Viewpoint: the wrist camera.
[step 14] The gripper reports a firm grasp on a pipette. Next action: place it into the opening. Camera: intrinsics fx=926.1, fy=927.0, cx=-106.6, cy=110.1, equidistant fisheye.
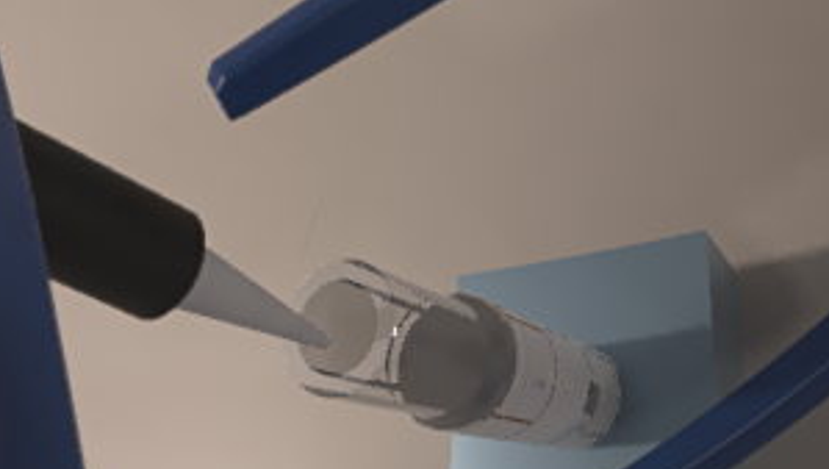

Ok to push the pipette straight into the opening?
No. Swing the pipette's back end 7° down in the image and 10° towards the camera, pivoting on its leading end. Shift the pipette 0.27 cm up in the image. Then slide it straight in.

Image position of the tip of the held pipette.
(326, 343)

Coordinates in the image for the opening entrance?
(336, 327)

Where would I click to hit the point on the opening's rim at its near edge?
(375, 338)

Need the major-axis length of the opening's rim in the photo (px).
99 px

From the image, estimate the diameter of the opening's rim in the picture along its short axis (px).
78 px

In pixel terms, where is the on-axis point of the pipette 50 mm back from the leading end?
(76, 221)

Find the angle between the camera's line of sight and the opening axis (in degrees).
34°

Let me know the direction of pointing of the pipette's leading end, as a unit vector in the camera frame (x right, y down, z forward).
[0.86, 0.43, 0.26]

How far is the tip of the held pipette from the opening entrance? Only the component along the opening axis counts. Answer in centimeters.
0.04 cm

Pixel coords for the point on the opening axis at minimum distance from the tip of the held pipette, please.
(335, 327)

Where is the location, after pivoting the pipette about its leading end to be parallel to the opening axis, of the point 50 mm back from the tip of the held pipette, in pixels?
(98, 277)

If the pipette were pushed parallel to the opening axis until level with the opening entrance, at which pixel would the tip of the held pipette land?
(327, 343)

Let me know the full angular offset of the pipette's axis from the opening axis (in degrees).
12°
